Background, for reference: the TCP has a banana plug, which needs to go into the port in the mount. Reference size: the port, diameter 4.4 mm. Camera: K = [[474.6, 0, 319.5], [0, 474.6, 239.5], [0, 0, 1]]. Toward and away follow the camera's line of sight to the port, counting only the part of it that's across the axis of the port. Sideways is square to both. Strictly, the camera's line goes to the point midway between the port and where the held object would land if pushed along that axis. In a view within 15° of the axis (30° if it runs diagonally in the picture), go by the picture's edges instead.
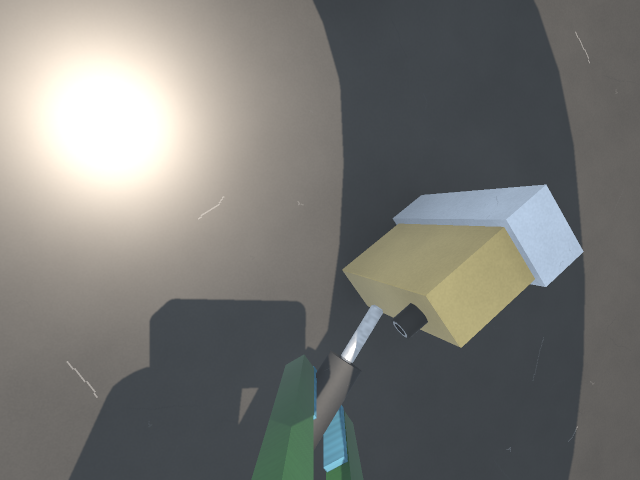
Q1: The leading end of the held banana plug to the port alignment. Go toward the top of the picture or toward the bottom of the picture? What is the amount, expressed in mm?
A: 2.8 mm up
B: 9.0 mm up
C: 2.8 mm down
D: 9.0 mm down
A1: D
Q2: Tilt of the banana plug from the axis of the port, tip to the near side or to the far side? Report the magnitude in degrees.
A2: 9.5° to the near side
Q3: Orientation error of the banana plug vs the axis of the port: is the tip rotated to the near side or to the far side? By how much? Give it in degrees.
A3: 9.5° to the near side
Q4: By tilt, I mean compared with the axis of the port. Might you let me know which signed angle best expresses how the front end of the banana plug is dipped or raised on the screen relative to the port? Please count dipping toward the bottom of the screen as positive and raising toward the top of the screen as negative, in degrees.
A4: -17.4°
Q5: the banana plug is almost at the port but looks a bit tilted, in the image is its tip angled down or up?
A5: its tip is angled up.
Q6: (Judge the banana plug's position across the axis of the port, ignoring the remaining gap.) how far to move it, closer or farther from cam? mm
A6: farther, 7.2 mm
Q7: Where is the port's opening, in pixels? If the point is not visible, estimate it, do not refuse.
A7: [400, 329]
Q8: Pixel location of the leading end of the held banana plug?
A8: [378, 307]
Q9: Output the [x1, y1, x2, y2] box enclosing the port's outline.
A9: [394, 323, 405, 335]
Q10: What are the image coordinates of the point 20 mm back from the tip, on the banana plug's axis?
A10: [342, 366]
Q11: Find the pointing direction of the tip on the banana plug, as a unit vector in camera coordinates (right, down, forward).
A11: [0.53, -0.84, 0.12]
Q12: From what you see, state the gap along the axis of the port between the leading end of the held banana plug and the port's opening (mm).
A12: 2.2
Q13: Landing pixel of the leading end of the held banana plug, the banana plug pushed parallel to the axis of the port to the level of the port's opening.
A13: [383, 302]
